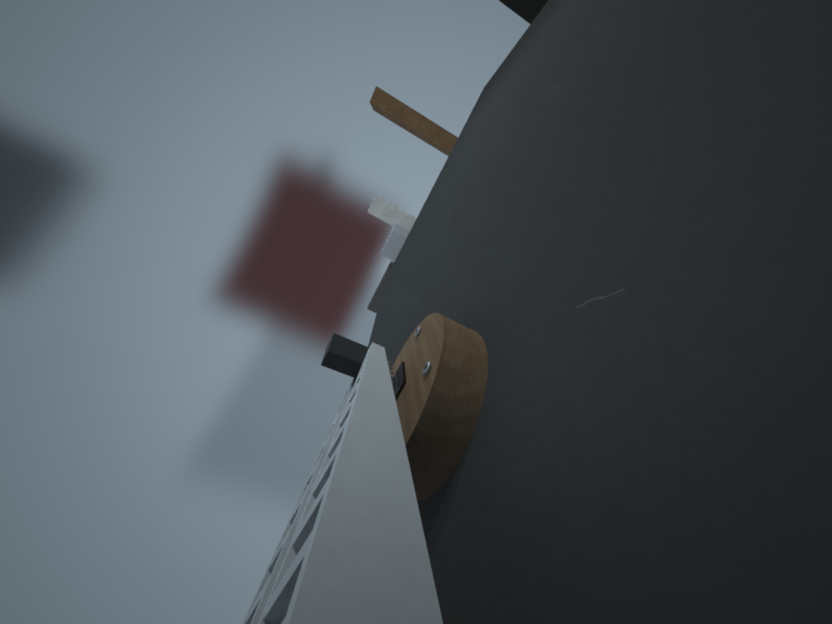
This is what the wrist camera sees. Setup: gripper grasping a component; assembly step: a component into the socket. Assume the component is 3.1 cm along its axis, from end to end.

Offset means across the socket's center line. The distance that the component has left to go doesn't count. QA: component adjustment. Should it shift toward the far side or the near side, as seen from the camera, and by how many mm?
Near side, 6.1 mm

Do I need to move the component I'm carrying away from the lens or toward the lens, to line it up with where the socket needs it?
I need to move it toward the lens.

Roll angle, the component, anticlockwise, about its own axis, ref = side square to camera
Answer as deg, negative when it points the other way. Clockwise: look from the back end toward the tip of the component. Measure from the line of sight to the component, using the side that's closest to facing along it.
-33.3

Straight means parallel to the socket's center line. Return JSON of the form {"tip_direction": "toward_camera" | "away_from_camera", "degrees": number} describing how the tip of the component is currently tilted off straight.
{"tip_direction": "away_from_camera", "degrees": 5.2}

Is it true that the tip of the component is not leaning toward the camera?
Yes

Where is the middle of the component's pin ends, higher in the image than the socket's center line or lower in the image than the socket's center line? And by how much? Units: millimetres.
higher, 2.5 mm

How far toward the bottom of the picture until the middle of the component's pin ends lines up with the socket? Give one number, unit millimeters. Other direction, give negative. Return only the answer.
2.5

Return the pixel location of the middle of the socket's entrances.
(396, 382)

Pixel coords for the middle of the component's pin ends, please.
(390, 373)

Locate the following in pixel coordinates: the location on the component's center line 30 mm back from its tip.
(330, 349)

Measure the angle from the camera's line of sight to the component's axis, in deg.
73.2°

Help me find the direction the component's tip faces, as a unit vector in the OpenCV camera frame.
[0.87, 0.41, 0.28]

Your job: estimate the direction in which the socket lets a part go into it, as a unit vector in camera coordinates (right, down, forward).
[0.88, 0.43, 0.19]

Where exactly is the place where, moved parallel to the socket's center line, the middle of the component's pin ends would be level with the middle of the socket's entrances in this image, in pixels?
(395, 375)

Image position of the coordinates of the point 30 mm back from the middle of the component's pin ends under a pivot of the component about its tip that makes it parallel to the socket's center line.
(330, 347)
